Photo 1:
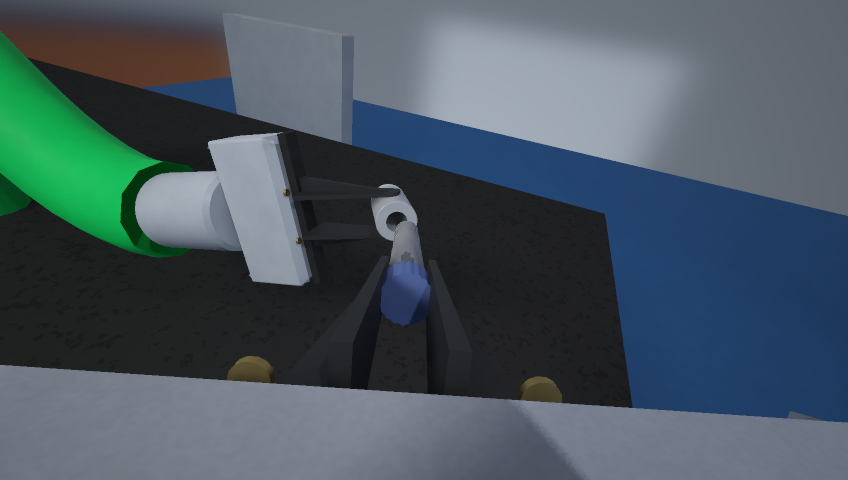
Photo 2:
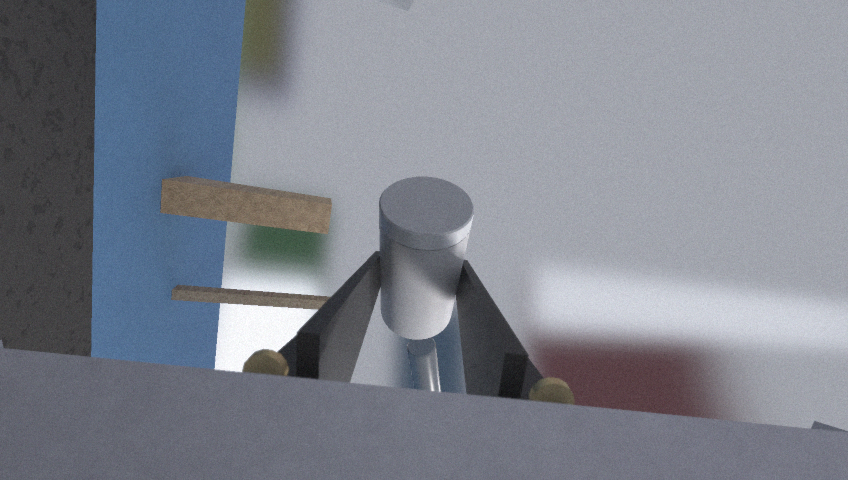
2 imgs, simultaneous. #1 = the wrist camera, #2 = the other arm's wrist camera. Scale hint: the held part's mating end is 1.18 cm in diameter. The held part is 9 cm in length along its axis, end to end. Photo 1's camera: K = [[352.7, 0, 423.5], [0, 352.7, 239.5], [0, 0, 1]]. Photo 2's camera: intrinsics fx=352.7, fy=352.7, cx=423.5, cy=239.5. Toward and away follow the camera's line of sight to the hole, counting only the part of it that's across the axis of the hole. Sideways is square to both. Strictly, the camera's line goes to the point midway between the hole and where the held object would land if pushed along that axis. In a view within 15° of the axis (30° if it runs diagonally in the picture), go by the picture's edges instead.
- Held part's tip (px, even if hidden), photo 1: (406, 231)
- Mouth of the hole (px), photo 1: (396, 222)
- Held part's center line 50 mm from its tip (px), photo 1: (406, 258)
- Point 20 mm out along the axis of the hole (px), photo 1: (401, 233)
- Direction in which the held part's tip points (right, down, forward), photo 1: [-0.05, -0.22, 0.97]
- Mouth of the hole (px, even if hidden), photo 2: (416, 308)
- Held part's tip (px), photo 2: (421, 344)
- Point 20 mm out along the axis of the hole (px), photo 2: (413, 338)
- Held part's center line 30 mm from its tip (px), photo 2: (427, 387)
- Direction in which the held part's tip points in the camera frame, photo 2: [-0.09, -0.81, -0.57]
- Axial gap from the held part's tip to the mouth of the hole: 27 mm
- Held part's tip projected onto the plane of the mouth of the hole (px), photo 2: (426, 305)
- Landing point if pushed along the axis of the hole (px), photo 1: (399, 216)
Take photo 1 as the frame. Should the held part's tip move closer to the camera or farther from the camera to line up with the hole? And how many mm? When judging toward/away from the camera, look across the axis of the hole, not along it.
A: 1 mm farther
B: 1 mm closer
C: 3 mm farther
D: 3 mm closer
C
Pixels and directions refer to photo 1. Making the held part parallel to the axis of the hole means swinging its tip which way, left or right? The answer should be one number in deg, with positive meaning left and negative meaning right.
5
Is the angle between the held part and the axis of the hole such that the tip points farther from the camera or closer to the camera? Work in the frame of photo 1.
Farther
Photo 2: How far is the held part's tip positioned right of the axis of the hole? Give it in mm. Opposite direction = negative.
3
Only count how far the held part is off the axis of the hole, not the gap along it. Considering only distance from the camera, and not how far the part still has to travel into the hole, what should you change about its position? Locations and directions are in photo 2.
Move it closer to the camera
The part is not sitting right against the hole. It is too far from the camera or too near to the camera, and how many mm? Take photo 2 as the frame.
Too far from the camera, by 2 mm.
